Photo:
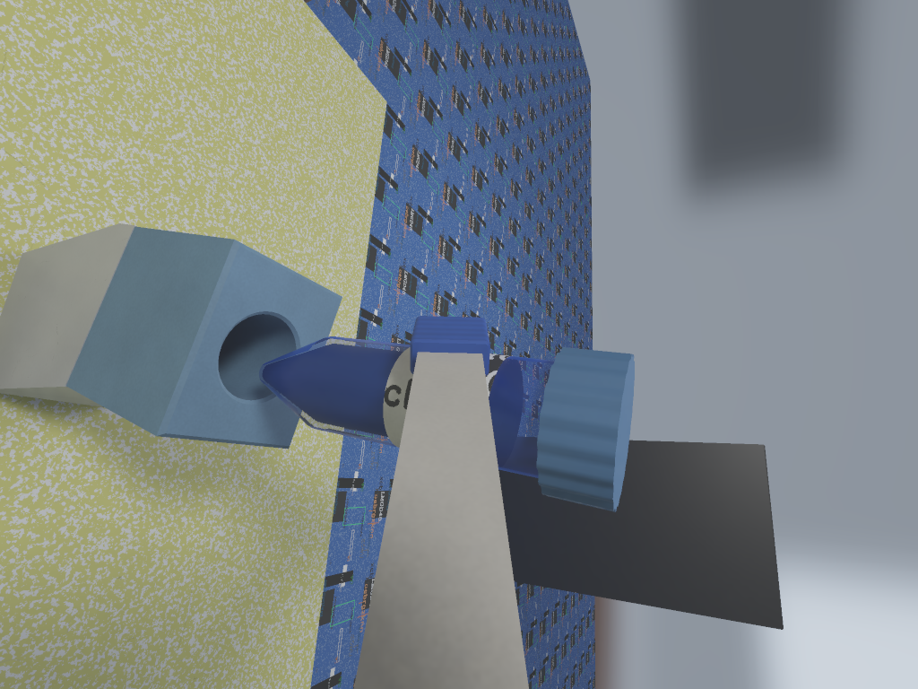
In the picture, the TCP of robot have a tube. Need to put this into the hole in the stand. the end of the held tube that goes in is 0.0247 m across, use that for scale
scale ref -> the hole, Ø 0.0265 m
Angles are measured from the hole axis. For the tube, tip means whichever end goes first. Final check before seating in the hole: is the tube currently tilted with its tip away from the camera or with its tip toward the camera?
It is tilted with its tip 4° toward the camera.

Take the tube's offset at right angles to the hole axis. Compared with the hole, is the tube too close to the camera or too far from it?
Too close

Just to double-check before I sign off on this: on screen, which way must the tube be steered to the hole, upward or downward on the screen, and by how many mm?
Upward, 3.5 mm

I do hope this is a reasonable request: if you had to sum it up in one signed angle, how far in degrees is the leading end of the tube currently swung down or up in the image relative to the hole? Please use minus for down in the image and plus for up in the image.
-7°

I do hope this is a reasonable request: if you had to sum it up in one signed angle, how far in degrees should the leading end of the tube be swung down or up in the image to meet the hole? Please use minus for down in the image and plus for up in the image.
+7°

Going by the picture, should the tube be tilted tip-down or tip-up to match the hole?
tip-up
